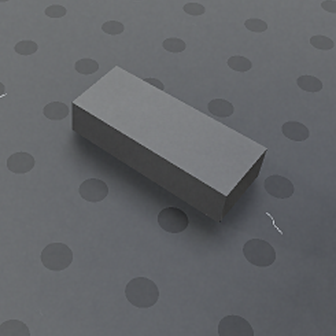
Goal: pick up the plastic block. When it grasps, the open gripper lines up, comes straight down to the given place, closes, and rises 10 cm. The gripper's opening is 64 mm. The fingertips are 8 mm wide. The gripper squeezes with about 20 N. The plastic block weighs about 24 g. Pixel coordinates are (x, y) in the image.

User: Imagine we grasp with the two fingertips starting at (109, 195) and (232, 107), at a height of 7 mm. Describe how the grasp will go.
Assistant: It's held firmly, and lifts cleanly.
